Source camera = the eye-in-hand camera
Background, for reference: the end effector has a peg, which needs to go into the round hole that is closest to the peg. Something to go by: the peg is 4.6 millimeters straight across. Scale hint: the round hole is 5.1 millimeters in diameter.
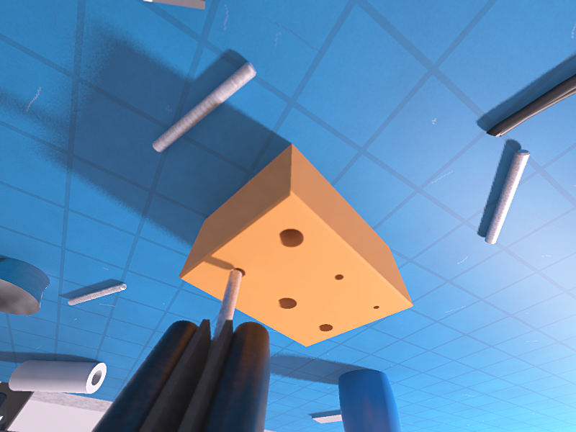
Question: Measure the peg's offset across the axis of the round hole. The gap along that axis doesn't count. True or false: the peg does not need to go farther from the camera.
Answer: False

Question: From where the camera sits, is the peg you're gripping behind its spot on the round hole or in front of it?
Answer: In front
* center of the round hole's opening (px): [238, 272]
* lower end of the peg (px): [236, 272]
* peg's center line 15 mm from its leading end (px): [227, 309]
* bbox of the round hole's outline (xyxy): [231, 268, 244, 276]
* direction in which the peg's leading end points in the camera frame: [0.02, -0.62, 0.79]
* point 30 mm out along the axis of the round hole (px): [218, 356]
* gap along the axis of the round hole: 1.3 mm
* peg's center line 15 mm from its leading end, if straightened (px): [227, 309]
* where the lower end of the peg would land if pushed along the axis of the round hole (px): [236, 269]
